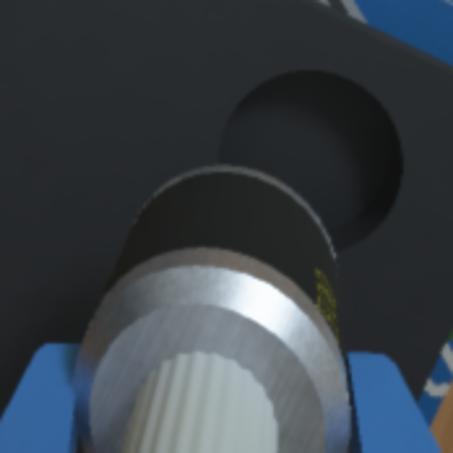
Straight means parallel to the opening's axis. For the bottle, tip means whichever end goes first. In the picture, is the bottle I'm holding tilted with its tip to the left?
No

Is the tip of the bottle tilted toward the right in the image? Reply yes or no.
yes

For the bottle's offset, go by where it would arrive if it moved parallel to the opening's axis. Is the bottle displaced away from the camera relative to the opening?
Yes

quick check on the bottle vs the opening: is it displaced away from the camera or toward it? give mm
away from the camera, 2 mm

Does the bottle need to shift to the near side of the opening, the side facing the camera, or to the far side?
near

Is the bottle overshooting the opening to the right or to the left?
left

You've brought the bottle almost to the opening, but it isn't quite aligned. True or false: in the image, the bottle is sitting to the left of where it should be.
True

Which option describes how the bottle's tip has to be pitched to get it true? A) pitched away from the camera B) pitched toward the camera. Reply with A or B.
B

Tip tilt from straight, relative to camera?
1.6° away from the camera.
